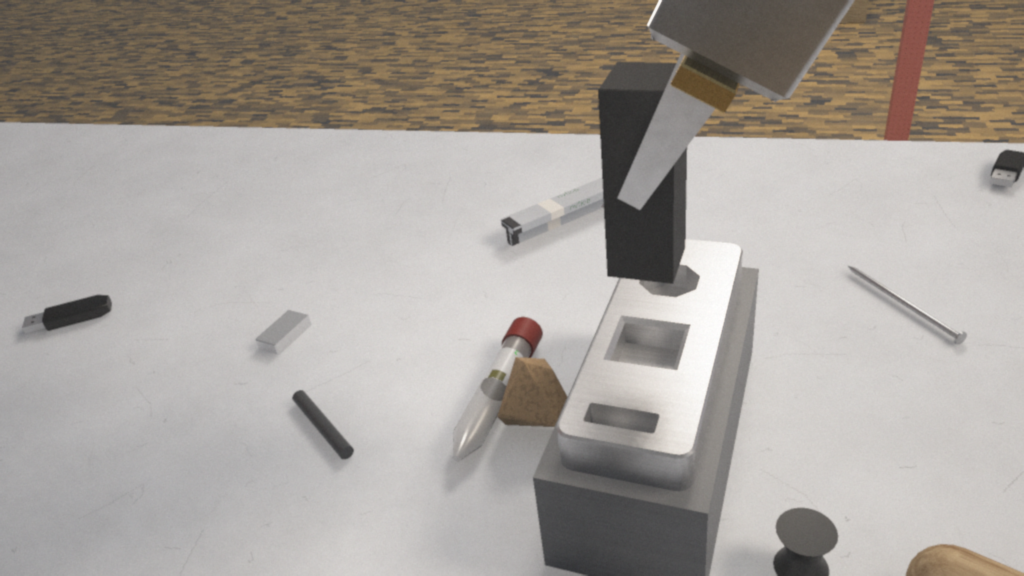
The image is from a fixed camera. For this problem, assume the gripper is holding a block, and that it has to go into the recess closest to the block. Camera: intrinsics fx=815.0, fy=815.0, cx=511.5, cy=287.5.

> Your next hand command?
It's lined up and straight, so guide it straight in.

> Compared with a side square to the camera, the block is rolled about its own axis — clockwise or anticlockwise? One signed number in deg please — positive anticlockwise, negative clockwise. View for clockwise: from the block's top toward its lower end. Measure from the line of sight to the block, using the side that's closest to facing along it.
-13

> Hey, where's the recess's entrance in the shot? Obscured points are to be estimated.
(647, 341)

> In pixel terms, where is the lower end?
(647, 262)

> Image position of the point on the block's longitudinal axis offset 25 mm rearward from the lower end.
(646, 201)

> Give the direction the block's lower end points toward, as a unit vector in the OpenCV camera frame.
[0.11, 0.81, 0.57]

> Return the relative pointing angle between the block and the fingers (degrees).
27

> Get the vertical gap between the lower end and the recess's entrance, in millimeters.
36

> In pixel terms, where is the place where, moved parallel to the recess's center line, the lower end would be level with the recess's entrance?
(648, 341)
